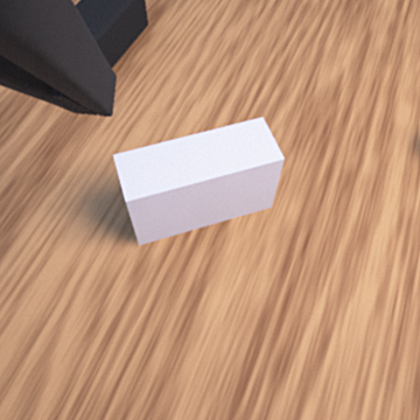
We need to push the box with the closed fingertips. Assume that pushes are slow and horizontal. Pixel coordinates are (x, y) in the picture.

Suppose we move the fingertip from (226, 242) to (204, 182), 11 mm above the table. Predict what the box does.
It slides, and turns counterclockwise by about 30° (seen from above).
